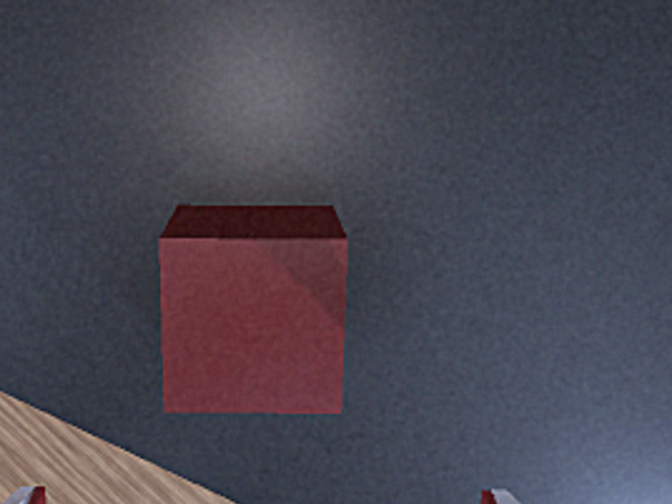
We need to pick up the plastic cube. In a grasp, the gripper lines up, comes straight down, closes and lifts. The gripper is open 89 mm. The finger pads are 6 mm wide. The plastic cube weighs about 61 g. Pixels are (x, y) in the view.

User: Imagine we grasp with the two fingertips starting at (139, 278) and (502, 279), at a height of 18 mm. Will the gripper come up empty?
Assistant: No.
